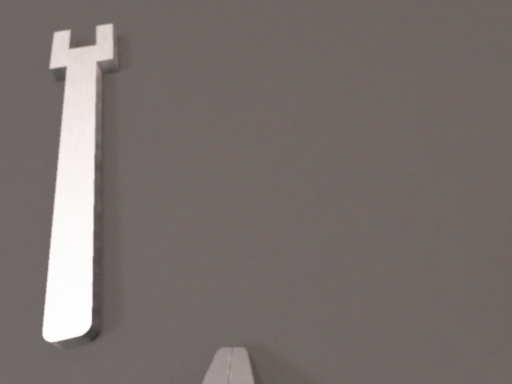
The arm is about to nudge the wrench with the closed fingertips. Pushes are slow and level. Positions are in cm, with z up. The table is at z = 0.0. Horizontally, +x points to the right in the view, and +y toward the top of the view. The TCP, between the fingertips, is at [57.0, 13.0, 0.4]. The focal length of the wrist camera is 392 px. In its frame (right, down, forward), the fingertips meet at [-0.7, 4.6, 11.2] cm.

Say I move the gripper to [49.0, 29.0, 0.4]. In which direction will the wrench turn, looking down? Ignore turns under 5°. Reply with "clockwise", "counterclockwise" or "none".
counterclockwise
